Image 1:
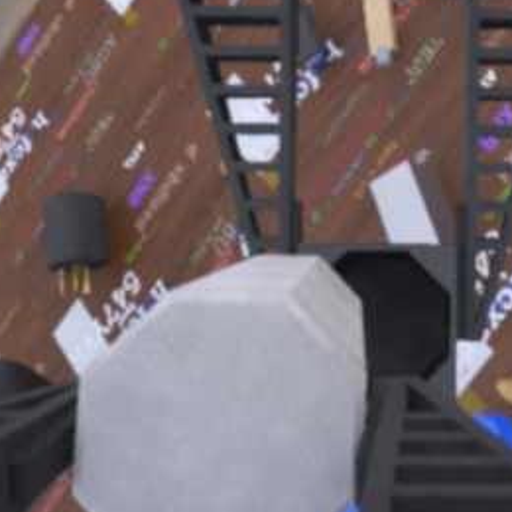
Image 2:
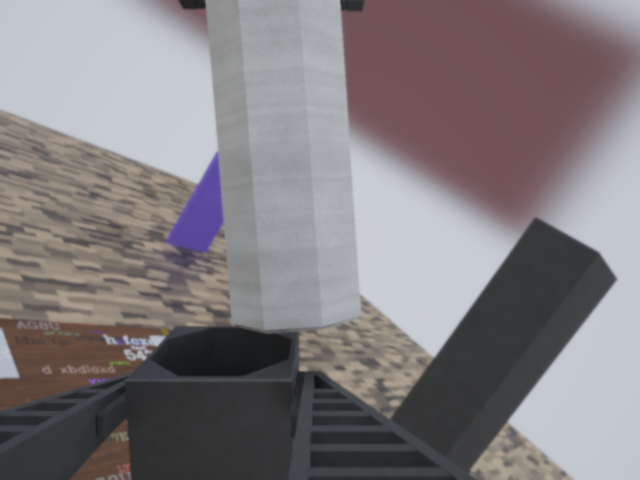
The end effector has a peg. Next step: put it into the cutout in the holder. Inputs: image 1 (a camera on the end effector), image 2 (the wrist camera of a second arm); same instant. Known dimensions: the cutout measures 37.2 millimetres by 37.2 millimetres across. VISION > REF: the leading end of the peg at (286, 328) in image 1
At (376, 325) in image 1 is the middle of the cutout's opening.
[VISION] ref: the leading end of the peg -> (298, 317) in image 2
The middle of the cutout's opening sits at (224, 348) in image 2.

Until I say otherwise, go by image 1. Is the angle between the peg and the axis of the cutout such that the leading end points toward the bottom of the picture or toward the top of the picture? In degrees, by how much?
5.4 degrees up
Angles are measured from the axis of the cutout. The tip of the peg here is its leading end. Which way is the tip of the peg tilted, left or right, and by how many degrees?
Left, 4.1 degrees
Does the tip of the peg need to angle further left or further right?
Further right
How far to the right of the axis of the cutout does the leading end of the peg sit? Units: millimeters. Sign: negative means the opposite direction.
-21.0
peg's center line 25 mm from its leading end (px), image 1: (278, 342)
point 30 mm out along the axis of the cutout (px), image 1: (369, 327)
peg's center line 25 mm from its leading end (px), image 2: (292, 229)
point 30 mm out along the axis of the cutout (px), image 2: (221, 244)
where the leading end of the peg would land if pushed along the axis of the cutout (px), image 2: (298, 347)
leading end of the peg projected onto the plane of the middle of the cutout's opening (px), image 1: (291, 327)
